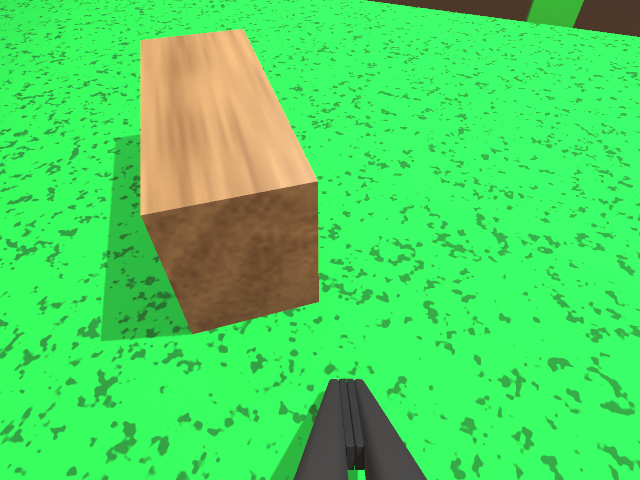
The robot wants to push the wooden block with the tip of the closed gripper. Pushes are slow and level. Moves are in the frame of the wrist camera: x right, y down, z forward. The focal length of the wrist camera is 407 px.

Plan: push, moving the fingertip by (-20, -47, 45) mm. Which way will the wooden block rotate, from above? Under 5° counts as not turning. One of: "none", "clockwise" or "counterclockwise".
counterclockwise
